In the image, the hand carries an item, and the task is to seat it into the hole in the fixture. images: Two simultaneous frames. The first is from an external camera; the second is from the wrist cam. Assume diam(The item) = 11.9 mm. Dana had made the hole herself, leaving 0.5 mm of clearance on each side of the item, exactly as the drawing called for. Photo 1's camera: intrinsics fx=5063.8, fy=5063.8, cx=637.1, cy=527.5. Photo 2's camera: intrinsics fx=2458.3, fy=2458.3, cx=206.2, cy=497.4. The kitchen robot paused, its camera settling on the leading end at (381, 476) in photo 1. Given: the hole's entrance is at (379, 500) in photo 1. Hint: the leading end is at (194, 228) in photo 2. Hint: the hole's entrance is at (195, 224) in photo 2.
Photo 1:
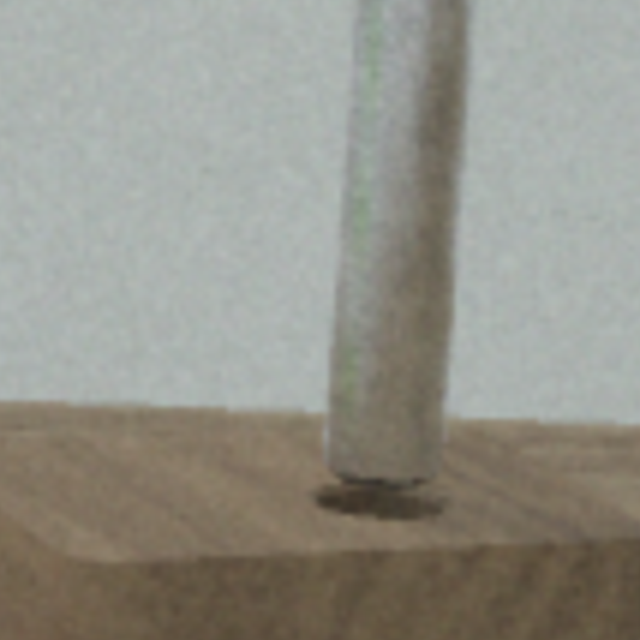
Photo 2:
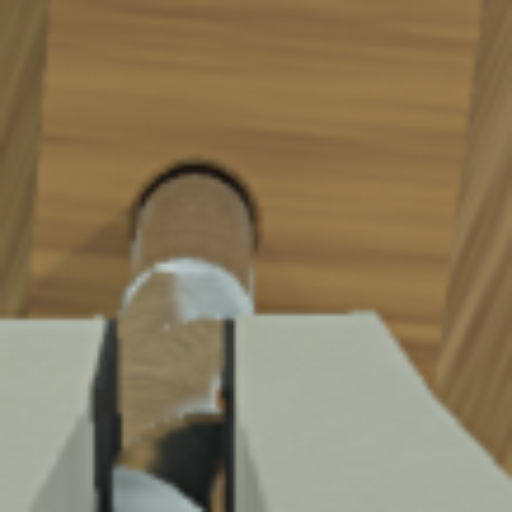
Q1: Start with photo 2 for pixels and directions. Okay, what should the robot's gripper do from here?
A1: It's lined up and straight, so push it straight in.
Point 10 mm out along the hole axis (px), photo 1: (386, 403)
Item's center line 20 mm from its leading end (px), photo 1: (396, 279)
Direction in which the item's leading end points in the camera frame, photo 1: [-0.09, 0.96, 0.25]
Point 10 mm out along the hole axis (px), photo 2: (193, 241)
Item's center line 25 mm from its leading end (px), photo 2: (191, 273)
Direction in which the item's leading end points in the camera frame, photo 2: [0.01, -0.28, 0.96]
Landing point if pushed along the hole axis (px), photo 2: (195, 224)
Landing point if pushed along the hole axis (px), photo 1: (379, 500)
